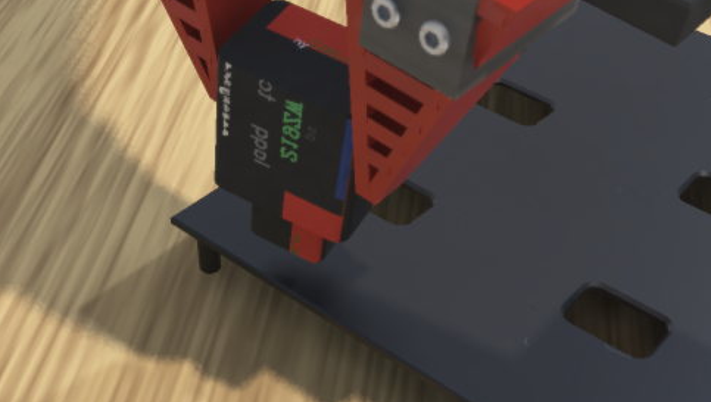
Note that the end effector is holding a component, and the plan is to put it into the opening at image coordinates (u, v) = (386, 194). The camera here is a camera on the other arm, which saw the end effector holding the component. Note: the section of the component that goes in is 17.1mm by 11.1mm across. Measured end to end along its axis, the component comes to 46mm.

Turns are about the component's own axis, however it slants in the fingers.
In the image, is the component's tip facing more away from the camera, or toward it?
Away
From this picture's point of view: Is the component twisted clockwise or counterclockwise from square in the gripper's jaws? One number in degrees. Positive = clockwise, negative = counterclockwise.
-12.4
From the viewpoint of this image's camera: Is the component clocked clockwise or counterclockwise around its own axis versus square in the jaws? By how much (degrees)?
Counterclockwise, 12.4°
